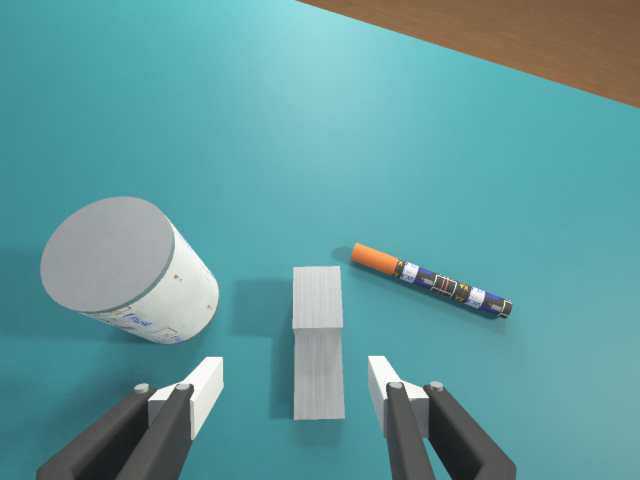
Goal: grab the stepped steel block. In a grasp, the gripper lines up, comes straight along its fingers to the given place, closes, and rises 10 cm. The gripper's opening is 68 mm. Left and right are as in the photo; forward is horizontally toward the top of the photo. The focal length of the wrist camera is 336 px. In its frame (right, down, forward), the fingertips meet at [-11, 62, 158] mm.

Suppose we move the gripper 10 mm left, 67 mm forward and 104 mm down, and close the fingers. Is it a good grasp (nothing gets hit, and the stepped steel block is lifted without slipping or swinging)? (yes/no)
no
